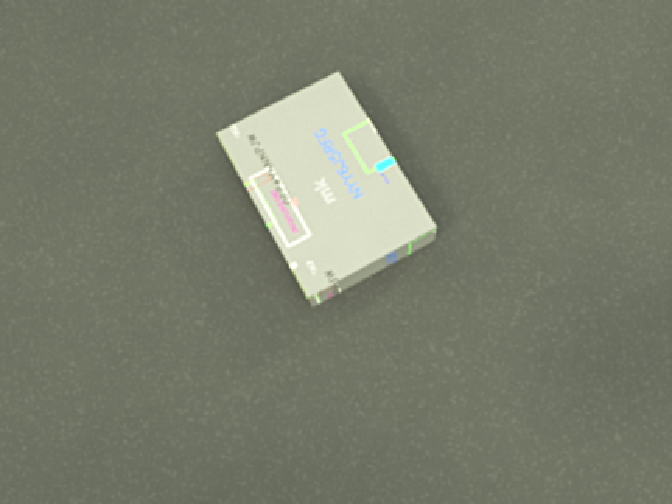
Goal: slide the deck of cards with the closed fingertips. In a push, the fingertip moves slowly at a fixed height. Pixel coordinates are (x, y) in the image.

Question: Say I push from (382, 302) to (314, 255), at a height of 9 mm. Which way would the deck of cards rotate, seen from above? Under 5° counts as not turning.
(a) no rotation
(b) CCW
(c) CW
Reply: c
